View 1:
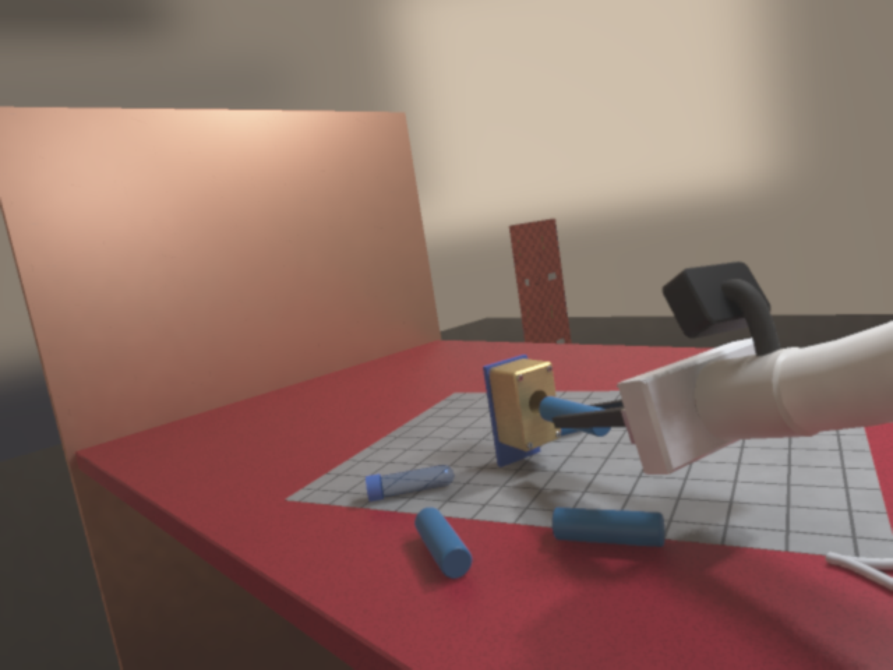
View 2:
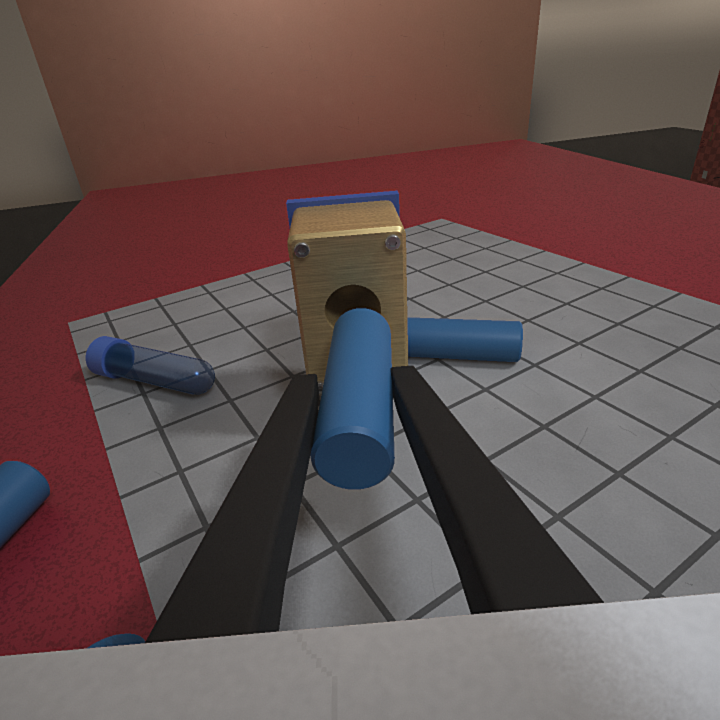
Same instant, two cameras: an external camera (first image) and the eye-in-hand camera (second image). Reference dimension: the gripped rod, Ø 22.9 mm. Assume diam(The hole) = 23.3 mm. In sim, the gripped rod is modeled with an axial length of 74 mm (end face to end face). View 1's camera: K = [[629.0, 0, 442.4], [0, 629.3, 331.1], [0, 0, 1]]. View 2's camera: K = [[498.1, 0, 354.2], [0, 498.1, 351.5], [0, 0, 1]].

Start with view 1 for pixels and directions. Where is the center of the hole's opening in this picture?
(538, 402)
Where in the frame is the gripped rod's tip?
(548, 408)
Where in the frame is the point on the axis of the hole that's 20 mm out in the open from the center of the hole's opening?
(553, 405)
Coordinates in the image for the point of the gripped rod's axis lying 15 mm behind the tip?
(558, 411)
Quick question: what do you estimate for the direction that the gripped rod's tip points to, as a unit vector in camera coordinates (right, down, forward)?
[-0.43, -0.05, 0.90]
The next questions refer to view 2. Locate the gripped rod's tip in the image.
(361, 333)
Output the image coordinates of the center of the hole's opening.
(352, 310)
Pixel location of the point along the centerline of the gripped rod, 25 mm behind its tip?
(359, 365)
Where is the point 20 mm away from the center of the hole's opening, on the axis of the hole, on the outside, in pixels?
(355, 334)
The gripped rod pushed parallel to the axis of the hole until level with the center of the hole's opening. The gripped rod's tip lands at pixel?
(360, 321)
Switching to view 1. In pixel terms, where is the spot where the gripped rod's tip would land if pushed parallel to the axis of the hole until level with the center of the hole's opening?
(541, 406)
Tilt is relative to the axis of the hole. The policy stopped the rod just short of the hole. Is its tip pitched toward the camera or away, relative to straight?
Its tip is pitched away from the camera.
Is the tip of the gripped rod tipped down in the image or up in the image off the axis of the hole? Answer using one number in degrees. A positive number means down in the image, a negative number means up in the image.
-1.2
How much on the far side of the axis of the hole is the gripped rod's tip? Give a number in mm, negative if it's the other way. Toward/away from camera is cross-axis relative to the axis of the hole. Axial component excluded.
+5
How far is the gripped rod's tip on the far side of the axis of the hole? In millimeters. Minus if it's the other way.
+5
